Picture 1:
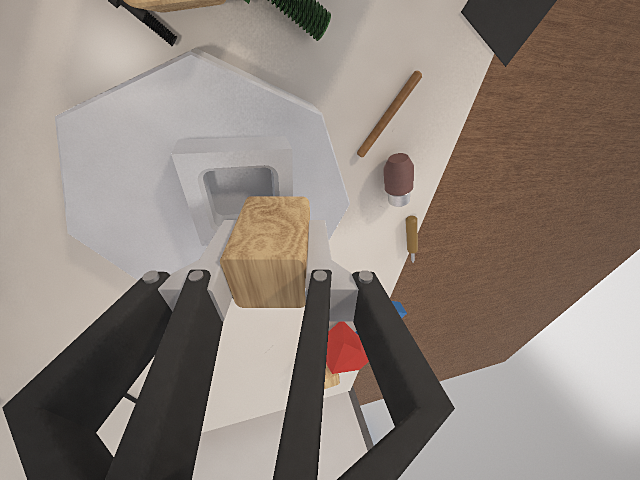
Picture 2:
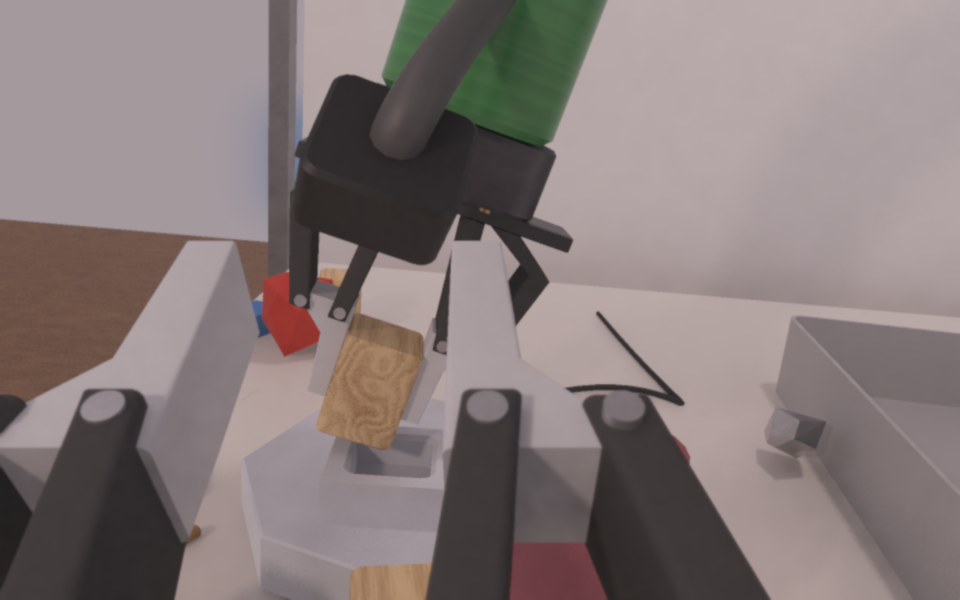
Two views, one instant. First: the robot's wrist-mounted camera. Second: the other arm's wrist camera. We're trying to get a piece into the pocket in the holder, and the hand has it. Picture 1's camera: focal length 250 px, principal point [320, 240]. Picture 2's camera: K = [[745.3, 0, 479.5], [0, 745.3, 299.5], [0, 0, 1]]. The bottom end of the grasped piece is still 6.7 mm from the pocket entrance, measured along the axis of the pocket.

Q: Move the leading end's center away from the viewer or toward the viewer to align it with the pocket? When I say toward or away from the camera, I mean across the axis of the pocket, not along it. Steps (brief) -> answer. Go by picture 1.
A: Picture 1: leading end at [280, 221], pocket at [243, 201]
Picture 2: leading end at [355, 424], pocket at [392, 453]
Let g be the gap along the axis, d the offset away from picture 1's camera, and s the offset to the right in picture 1
s ≈ 16.0 mm
In picture 1 it looks 10.9 mm out along the axis: 0.51 g + 0.85 d - 0.1 s = 10.9
In picture 2 it looks 11.1 mm out along the axis: 0.88 g + 0.48 d = 11.1
Solving: g = 6.8 mm, d = 10.6 mm
So: Toward
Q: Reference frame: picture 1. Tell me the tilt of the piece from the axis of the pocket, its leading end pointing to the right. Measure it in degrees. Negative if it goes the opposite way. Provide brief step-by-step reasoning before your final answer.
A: Leading end at [280, 221]
30 mm back along its center line: [271, 264]
If it were straight, that would be at [291, 262]
The difference has a component of 19.5 px to the left
At about 2.41 px/mm, that's 19.5 / 2.41 = 8.1 mm
Its back end leans asin(8.1 / 30) = 16° that way, so its leading end points to the right
So: 16
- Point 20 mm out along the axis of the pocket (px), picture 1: [245, 225]
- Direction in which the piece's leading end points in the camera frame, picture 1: [0.00, -0.65, 0.76]
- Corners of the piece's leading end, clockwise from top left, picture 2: [325, 399], [390, 419], [387, 451], [316, 430]
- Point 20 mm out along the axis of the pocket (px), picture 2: [395, 408]
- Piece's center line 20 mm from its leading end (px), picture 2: [370, 382]
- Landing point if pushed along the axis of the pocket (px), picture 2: [354, 439]
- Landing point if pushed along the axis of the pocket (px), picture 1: [278, 214]
